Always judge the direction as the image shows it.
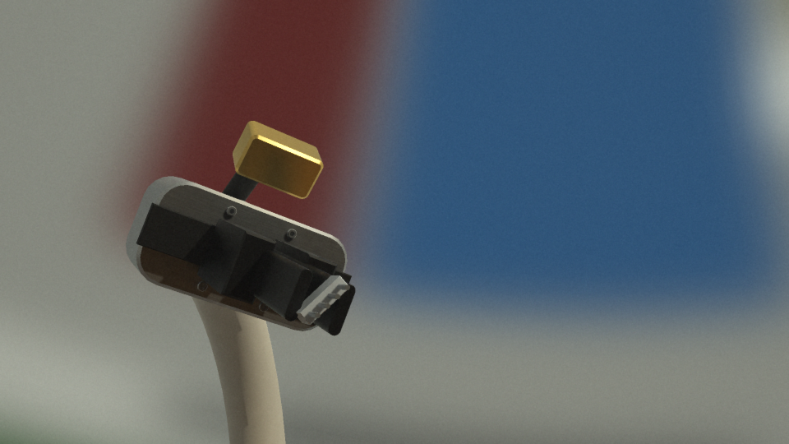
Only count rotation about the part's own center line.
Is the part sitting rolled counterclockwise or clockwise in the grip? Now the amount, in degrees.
Clockwise, 29 degrees
